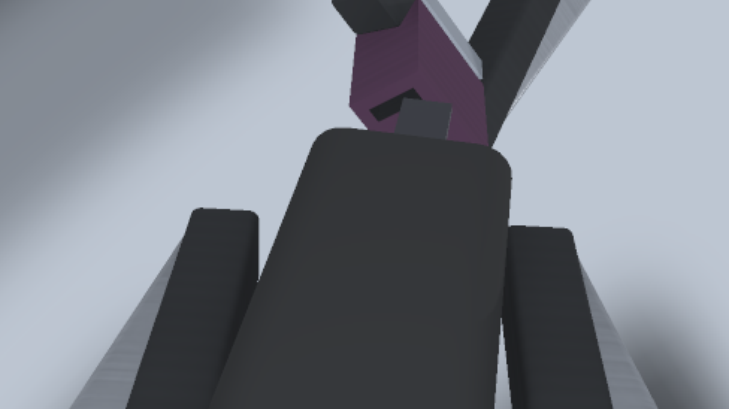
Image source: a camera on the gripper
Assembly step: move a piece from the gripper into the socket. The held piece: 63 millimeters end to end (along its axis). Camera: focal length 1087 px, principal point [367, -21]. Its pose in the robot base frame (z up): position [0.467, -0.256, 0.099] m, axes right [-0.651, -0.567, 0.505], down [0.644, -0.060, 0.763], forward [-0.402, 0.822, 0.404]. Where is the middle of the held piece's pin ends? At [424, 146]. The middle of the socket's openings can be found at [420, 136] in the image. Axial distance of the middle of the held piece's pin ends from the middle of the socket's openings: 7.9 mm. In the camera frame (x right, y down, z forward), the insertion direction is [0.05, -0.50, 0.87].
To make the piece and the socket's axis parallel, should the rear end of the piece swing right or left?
Right
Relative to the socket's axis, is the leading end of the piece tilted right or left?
Right
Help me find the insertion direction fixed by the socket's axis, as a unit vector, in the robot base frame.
[-0.70, 0.71, -0.01]
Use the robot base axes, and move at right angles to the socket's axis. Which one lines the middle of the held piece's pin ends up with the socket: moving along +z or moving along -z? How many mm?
3.7 mm +z
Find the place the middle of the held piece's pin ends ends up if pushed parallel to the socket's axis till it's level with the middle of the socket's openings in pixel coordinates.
[424, 109]
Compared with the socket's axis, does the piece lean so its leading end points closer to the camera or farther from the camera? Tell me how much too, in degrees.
7° farther
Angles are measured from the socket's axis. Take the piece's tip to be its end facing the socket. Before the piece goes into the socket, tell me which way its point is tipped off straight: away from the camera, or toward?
Away
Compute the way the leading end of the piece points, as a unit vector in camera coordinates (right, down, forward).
[0.16, -0.39, 0.90]
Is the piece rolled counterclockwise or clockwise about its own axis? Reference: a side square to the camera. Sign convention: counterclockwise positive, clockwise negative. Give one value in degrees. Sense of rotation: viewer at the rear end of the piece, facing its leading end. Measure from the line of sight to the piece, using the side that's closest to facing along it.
7
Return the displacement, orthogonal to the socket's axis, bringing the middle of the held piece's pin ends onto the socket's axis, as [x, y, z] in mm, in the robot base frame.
[1.9, 1.9, 3.7]
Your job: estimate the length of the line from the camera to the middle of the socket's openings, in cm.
15.3 cm
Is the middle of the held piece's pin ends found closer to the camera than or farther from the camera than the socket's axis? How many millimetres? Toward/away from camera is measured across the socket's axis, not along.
4.6 mm closer
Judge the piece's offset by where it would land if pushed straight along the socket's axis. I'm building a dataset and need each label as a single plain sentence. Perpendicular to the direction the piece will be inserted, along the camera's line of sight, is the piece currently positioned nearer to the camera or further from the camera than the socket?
It is positioned nearer to the camera.
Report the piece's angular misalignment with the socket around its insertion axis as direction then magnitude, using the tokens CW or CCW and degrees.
CW 35
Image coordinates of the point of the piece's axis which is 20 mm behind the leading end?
[404, 239]
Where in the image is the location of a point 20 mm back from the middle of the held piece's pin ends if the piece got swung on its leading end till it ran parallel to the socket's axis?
[424, 256]
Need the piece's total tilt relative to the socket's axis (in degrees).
9
